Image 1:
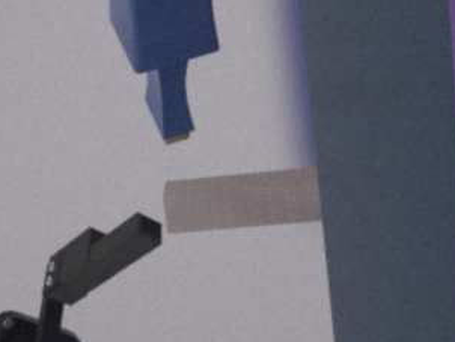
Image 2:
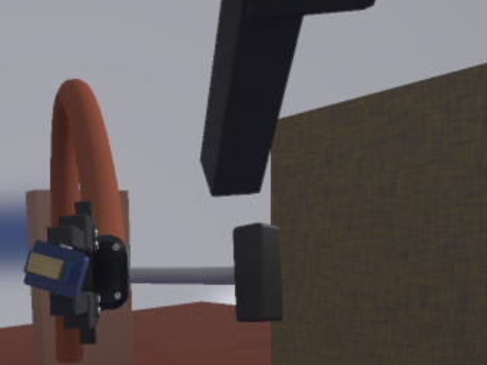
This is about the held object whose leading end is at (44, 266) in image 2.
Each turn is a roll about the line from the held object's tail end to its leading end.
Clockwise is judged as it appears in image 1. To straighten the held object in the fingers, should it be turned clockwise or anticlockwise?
Clockwise
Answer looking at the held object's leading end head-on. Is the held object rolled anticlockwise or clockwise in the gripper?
Clockwise
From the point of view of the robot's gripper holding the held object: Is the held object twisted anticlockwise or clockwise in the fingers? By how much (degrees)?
19 deg anticlockwise
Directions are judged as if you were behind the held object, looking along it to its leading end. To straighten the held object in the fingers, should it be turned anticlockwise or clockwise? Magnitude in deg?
19 deg clockwise
